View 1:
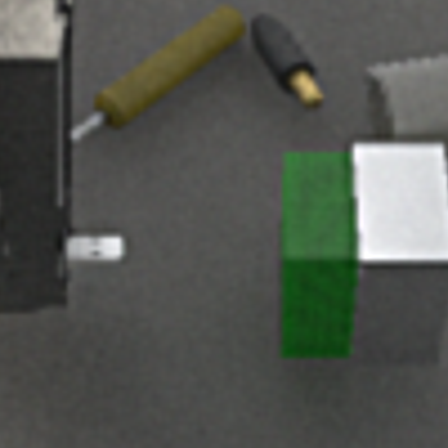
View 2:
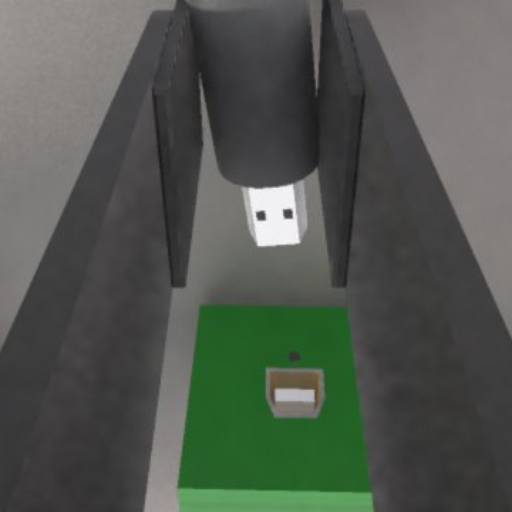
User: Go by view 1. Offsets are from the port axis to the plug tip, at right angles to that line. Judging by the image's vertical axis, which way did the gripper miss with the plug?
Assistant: Down
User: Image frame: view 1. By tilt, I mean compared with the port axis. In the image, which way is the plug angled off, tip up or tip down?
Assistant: Tip up
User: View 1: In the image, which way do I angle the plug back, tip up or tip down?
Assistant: Tip down
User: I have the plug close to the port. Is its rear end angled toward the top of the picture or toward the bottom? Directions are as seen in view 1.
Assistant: Bottom
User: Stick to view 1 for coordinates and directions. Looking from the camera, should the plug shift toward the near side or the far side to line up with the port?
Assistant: Far side
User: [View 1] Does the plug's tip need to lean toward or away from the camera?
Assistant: It needs to lean toward the camera.
